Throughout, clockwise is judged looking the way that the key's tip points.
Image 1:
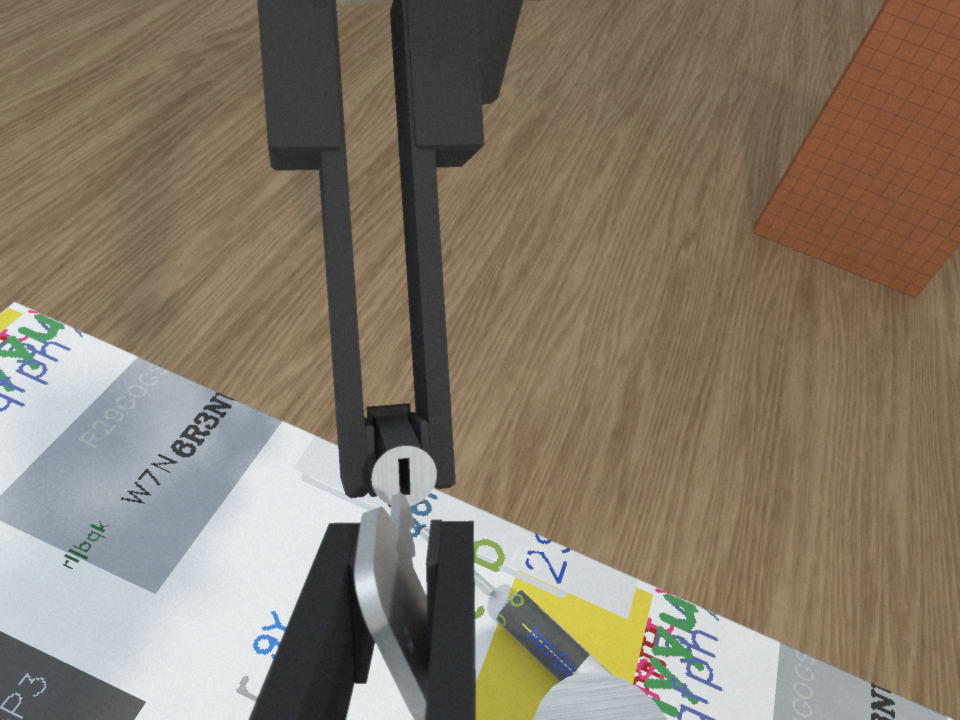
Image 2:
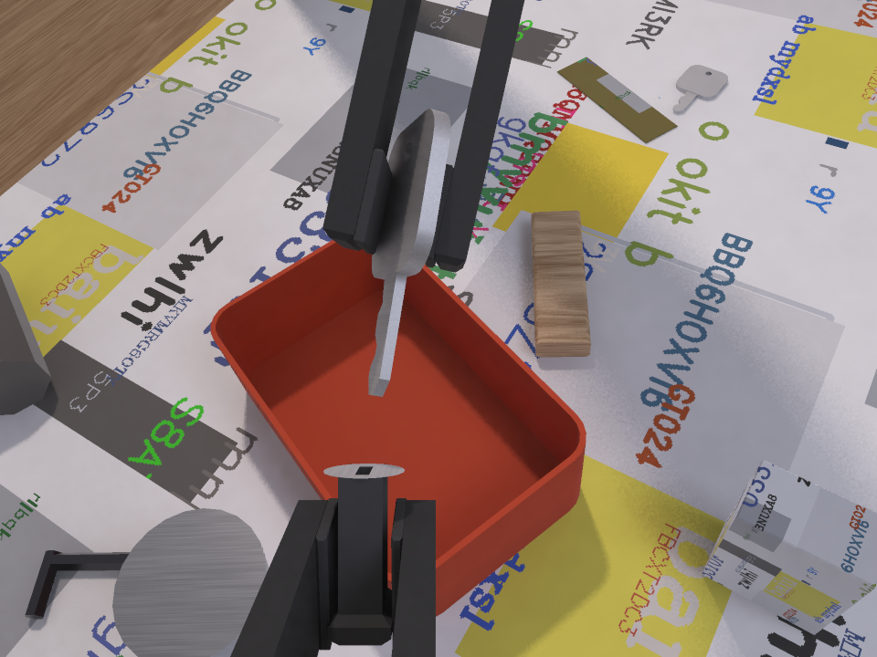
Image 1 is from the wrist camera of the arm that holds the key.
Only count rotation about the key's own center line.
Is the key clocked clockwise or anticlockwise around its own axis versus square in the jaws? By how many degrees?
anticlockwise, 19°
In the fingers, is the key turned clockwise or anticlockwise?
anticlockwise
